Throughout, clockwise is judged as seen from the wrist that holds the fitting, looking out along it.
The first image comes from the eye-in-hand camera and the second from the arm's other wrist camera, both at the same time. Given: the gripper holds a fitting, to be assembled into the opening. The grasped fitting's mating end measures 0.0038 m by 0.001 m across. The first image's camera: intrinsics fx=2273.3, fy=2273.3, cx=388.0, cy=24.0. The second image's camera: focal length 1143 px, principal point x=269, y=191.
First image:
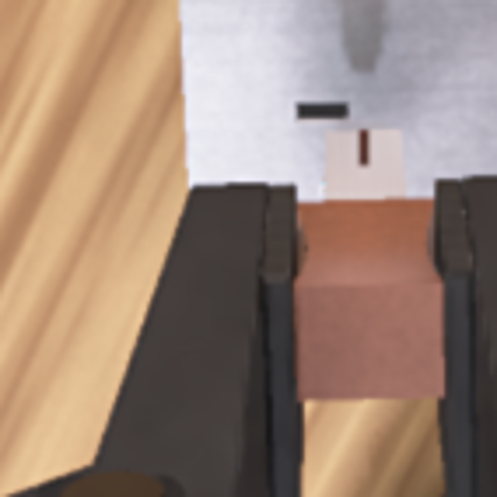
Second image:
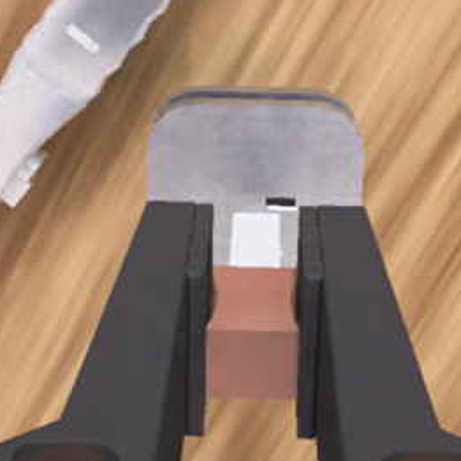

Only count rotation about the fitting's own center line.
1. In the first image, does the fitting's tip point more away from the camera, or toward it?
Away
